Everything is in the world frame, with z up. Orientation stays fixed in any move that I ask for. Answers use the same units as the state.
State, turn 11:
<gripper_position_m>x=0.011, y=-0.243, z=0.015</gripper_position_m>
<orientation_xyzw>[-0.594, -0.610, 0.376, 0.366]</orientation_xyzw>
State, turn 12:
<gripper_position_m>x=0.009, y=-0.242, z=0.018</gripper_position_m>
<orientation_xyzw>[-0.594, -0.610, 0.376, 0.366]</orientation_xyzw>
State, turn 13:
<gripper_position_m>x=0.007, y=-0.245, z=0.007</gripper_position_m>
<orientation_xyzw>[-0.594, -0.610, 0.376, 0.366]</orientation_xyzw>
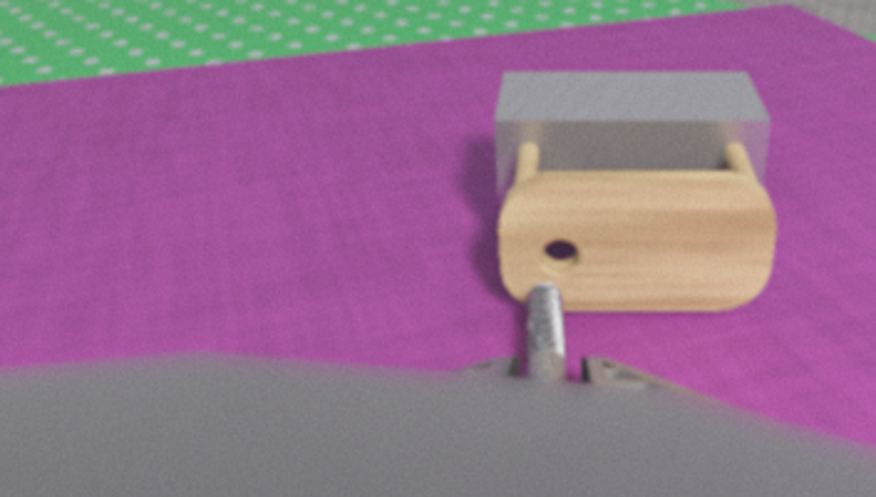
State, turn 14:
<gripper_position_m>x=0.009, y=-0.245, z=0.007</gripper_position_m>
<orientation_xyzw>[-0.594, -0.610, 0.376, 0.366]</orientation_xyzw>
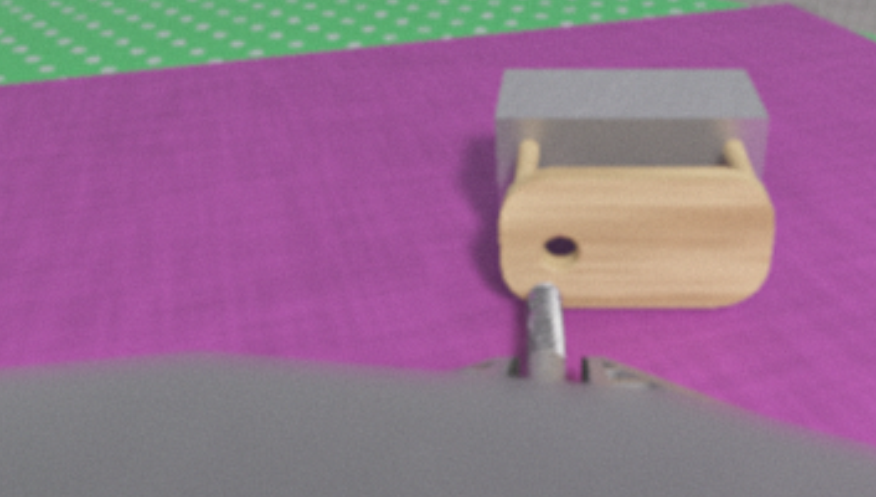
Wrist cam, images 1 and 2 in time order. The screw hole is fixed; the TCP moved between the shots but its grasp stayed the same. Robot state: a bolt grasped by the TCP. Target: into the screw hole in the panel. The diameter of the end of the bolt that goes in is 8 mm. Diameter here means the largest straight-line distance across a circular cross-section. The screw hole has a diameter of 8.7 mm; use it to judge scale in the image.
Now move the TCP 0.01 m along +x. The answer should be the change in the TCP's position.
x=0.010, y=0.000, z=0.000
